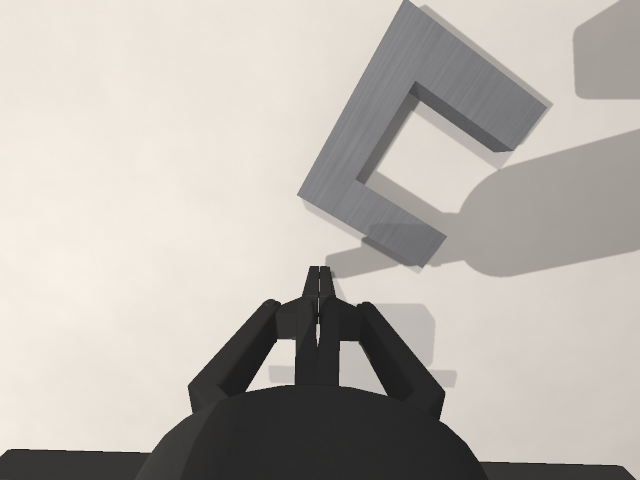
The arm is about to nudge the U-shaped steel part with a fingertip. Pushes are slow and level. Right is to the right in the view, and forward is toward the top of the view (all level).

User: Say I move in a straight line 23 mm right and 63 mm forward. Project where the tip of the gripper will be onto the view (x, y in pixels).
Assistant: [362, 173]

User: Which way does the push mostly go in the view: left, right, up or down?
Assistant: up

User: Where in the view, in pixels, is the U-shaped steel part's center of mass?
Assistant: [399, 147]

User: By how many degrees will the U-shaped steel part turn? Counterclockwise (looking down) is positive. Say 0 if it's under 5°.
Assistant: -8

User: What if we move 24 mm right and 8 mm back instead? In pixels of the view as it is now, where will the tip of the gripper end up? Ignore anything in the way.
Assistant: [357, 289]

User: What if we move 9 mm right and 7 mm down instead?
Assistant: [333, 273]

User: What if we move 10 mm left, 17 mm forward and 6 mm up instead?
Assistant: [302, 255]

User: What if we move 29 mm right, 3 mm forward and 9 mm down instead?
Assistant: [364, 267]
